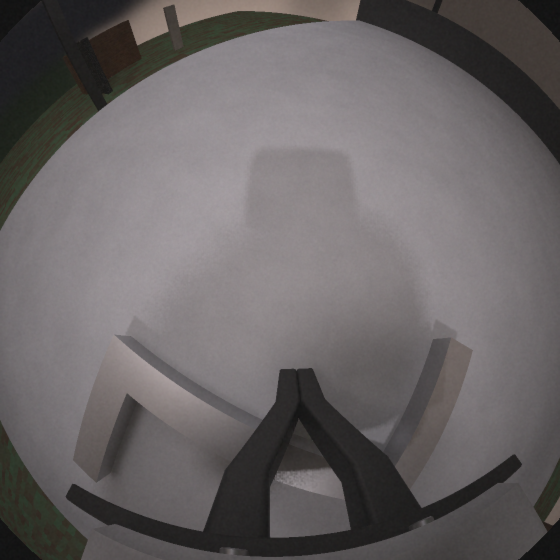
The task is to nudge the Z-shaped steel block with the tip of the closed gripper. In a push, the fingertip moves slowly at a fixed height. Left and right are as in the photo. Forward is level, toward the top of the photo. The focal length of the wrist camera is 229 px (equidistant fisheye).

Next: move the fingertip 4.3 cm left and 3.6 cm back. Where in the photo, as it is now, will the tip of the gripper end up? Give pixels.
[204, 446]

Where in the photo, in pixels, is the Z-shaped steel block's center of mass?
[259, 445]

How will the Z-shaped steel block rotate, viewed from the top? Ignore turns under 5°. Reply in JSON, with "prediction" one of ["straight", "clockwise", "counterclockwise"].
{"prediction": "counterclockwise"}

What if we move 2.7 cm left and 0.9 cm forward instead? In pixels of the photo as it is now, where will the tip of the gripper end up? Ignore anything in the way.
[235, 359]
